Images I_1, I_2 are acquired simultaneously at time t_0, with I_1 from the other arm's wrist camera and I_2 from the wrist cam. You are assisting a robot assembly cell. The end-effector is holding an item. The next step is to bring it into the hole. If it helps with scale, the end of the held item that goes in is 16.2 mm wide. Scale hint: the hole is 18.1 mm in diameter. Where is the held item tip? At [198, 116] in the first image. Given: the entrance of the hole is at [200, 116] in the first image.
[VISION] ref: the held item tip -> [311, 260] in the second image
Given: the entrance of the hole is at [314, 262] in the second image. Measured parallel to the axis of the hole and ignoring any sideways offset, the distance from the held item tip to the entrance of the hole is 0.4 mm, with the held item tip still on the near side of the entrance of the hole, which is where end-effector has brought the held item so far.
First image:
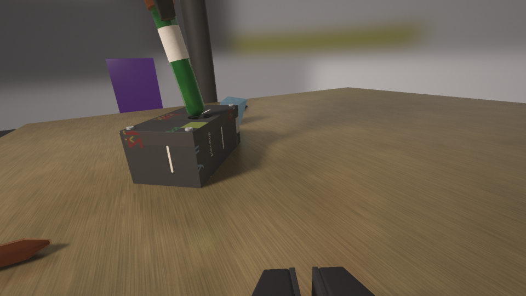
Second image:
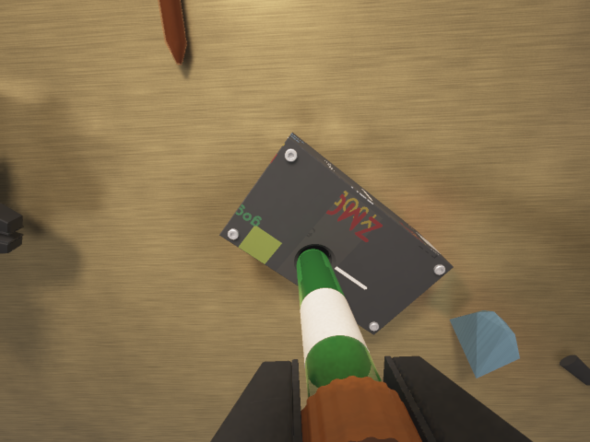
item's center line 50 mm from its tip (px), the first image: [178, 57]
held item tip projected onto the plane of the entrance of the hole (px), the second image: [311, 259]
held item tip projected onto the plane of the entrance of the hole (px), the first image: [198, 117]

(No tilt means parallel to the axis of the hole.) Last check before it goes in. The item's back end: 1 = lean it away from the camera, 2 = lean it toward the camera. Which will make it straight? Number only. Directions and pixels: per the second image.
1

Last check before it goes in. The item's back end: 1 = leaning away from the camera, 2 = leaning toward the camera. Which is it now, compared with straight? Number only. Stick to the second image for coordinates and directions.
2
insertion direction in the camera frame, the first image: [0.04, 0.93, 0.36]
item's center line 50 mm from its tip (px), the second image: [325, 314]

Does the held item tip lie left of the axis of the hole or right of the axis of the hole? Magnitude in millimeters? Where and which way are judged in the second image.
left, 1.6 mm
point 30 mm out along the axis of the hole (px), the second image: [318, 300]

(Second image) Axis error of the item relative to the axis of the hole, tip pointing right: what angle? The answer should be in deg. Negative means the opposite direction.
-4.0

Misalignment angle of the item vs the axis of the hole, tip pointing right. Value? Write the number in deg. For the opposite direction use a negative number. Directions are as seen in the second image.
-4.0

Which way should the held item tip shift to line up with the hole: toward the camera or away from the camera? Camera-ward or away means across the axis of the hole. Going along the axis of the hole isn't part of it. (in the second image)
away

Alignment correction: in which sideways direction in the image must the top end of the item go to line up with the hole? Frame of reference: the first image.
Right

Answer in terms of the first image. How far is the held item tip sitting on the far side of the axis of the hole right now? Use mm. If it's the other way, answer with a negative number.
-2.0

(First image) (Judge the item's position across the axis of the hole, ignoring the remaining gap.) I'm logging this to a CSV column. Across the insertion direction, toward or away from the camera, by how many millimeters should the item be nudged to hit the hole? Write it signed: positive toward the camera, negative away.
-2.0
